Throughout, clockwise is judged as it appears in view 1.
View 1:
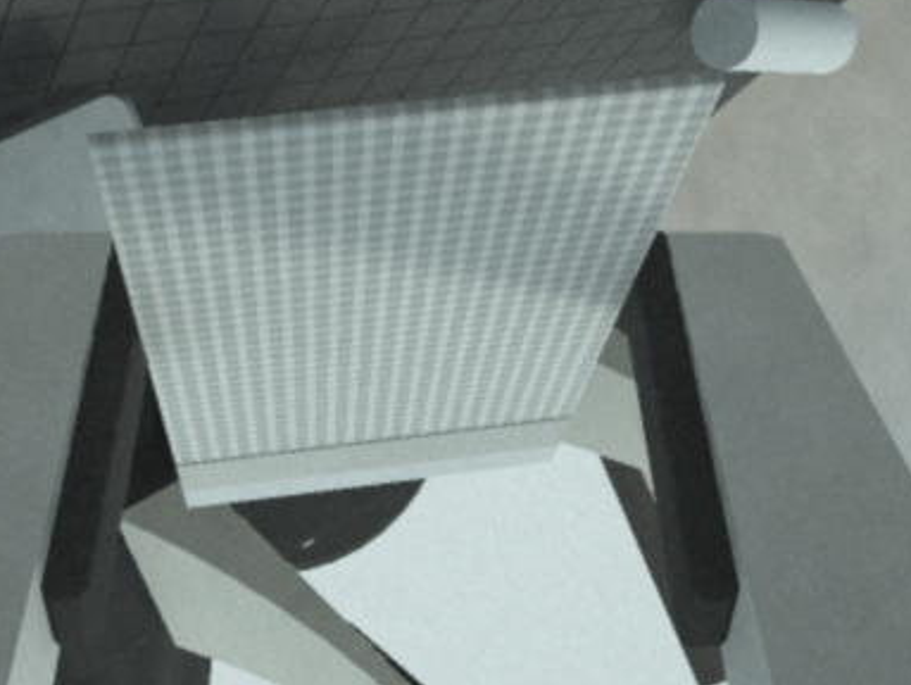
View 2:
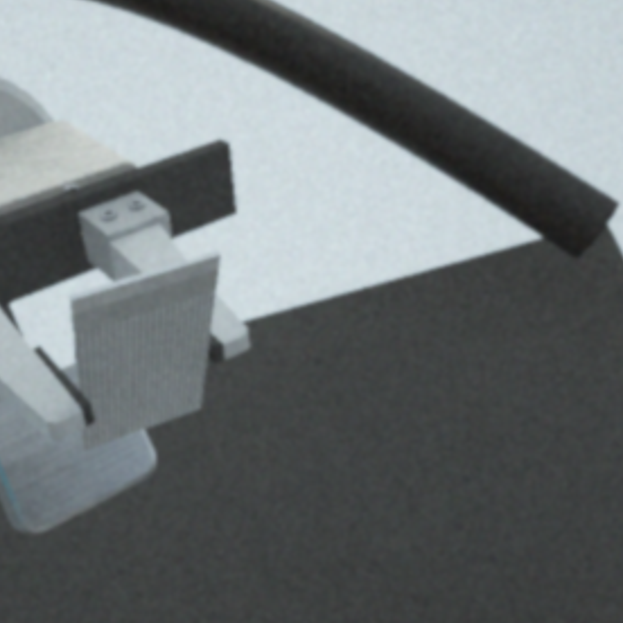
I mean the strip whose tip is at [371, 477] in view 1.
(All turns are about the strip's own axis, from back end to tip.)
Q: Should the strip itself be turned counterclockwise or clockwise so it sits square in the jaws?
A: clockwise
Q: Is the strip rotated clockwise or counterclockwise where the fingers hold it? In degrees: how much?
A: counterclockwise, 8°
